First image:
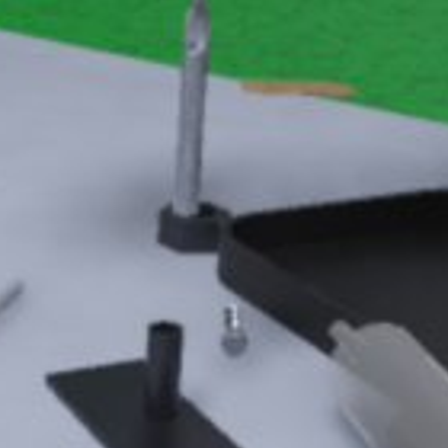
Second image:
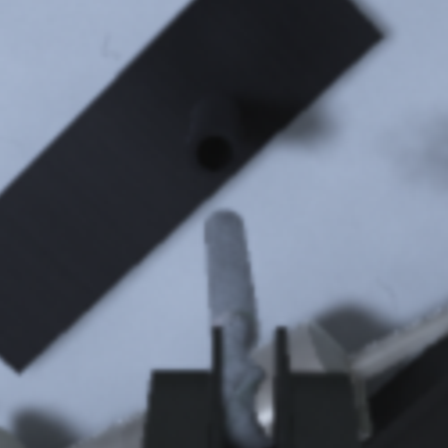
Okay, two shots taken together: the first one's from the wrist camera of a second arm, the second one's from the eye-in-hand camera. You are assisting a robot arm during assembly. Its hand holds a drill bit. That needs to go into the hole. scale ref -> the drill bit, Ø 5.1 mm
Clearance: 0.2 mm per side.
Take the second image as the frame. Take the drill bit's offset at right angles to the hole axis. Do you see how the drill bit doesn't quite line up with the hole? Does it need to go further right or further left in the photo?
It needs to go further left.
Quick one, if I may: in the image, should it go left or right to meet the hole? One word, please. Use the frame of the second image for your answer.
left
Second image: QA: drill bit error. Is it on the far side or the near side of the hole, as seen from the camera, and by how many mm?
Far side, 2.1 mm
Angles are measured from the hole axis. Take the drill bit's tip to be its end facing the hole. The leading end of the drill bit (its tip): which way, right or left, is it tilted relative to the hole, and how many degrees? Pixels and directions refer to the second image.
Left, 3°
